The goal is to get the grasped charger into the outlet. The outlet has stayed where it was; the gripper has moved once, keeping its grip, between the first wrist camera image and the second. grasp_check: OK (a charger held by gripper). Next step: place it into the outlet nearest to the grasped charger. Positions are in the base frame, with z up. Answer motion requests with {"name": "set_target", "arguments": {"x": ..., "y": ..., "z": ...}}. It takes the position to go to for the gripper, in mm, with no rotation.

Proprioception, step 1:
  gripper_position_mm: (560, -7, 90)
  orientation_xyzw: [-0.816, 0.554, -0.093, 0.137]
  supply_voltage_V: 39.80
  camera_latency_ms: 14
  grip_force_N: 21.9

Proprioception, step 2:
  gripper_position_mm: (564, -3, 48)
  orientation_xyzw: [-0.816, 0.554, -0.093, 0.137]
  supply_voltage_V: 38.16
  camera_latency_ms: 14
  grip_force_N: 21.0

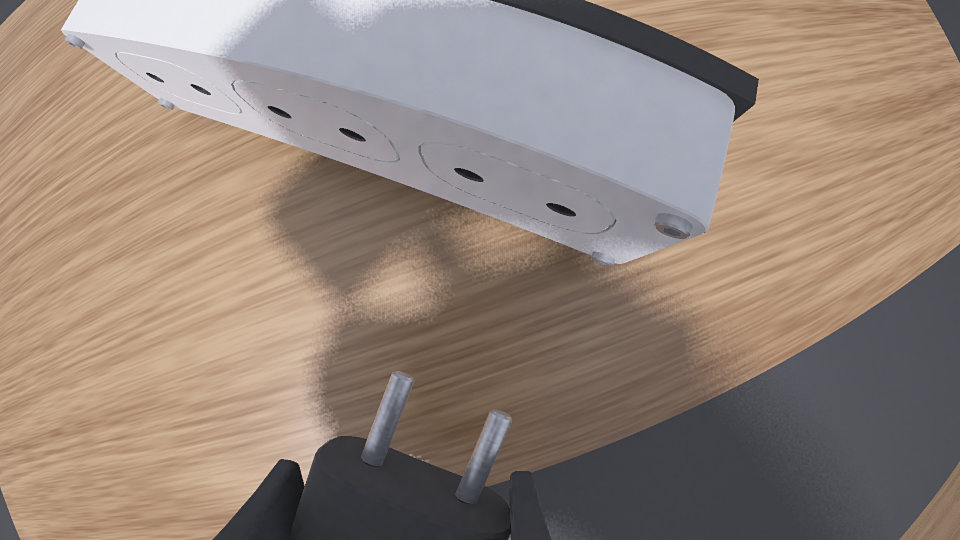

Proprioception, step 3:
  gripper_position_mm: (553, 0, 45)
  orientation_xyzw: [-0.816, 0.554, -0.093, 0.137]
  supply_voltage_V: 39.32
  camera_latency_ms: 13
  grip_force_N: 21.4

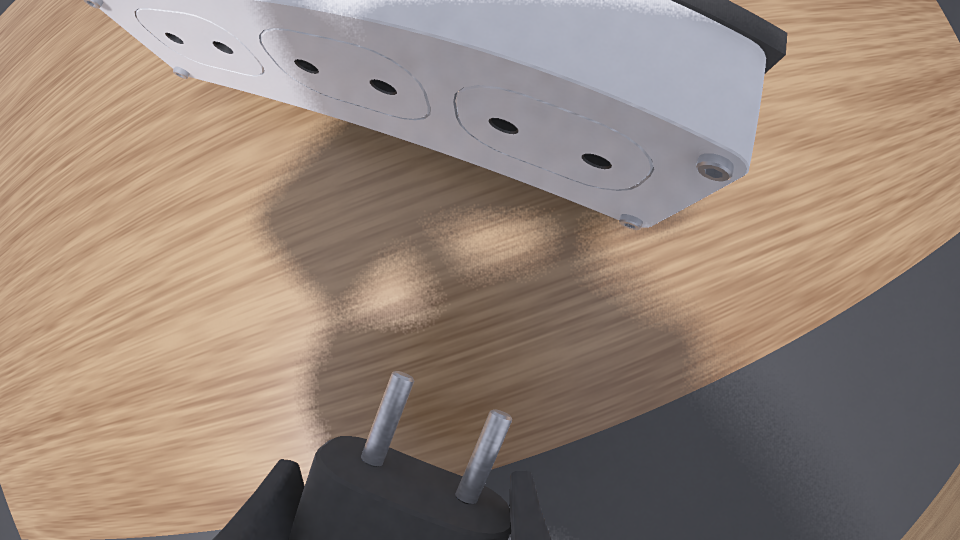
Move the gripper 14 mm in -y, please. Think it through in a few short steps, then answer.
Now at (553, 0, 45)
Move by (0, -14, 0)
x: 553 + 0 = 553
y: 0 - 14 = -14
z: 45 + 0 = 45
Final answer: {"name": "set_target", "arguments": {"x": 553, "y": -14, "z": 45}}
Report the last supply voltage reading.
39.32 V
